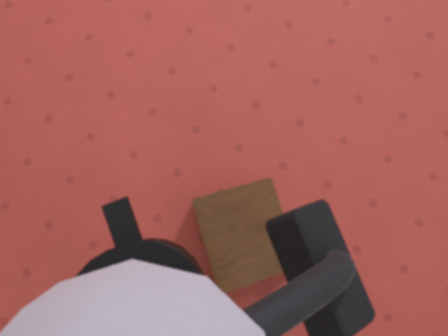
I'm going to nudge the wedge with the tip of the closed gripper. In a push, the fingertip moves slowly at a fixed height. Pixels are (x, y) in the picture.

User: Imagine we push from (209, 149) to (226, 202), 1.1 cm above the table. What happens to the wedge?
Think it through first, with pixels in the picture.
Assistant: In the picture, it goes mostly down.
The center of mass is at (235, 236).
The push's line passes through the center of mass.
Pushing down, through the center of mass, slides it with almost no turn.
Answer: It slides along with almost no turn.
